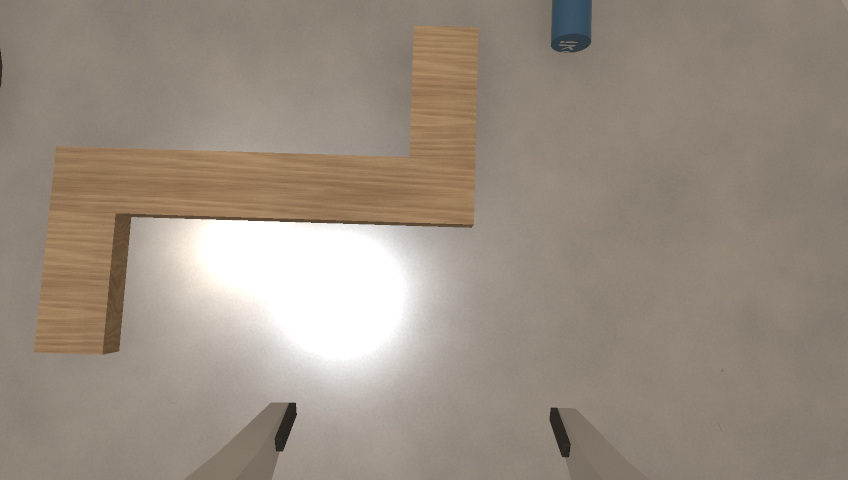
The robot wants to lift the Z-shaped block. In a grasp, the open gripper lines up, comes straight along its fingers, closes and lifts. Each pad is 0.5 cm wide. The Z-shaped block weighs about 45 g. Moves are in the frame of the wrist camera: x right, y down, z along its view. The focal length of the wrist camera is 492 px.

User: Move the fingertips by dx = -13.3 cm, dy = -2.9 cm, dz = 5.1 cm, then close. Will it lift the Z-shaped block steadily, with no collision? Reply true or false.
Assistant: true
